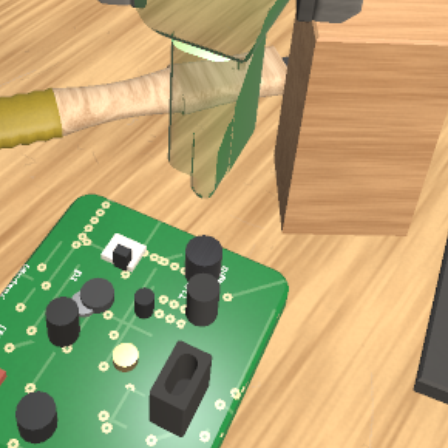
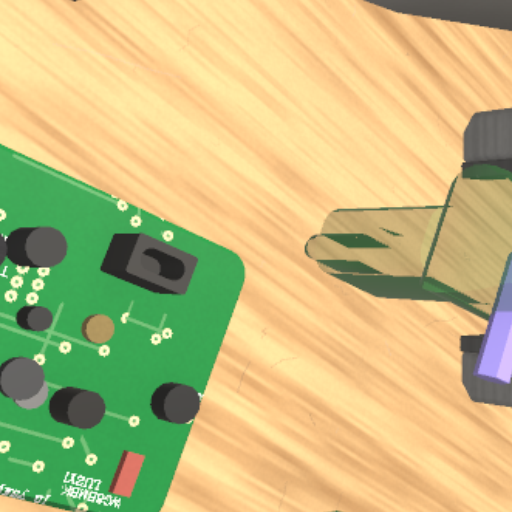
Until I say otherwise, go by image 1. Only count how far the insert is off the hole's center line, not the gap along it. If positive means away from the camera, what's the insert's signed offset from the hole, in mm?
+1.9 mm
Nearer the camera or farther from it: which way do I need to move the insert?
Nearer the camera.
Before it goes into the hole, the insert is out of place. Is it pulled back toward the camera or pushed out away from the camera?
Pushed out
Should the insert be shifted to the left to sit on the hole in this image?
Yes
